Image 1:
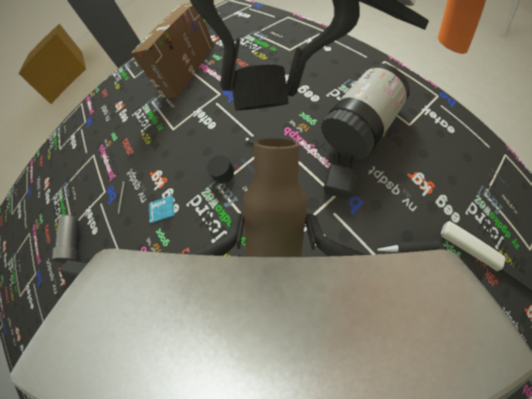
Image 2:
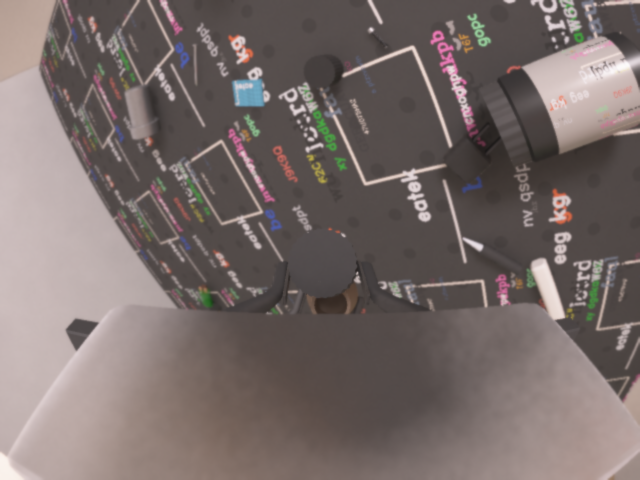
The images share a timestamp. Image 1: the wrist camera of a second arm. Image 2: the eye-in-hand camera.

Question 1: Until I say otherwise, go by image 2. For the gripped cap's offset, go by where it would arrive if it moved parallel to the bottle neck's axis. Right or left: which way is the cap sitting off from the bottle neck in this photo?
left
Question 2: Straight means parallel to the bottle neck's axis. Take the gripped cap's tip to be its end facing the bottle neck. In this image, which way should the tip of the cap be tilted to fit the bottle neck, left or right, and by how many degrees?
Left, 4.9 degrees
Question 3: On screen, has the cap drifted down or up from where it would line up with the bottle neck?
Up
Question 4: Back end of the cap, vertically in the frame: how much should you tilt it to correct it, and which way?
9.5°, down
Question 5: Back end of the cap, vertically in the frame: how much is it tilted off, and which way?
9.5°, up
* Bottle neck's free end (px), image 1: (276, 142)
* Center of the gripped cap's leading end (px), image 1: (261, 106)
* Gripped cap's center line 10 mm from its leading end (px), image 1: (259, 85)
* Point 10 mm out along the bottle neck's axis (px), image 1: (277, 117)
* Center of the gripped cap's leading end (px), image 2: (327, 266)
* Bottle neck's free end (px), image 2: (330, 305)
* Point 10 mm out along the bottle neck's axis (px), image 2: (329, 310)
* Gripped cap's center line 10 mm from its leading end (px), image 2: (324, 264)
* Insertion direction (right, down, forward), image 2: [0.06, -0.01, 1.00]
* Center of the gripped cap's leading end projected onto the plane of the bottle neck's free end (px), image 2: (329, 264)
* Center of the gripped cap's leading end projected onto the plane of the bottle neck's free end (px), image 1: (261, 134)
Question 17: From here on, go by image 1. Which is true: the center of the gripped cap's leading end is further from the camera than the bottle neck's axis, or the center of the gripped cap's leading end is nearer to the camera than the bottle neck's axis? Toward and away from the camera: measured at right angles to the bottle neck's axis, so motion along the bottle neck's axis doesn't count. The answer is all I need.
Further
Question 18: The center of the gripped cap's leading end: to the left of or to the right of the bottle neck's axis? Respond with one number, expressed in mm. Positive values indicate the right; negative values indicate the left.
-7
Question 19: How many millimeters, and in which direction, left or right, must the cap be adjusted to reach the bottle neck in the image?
7 mm, right
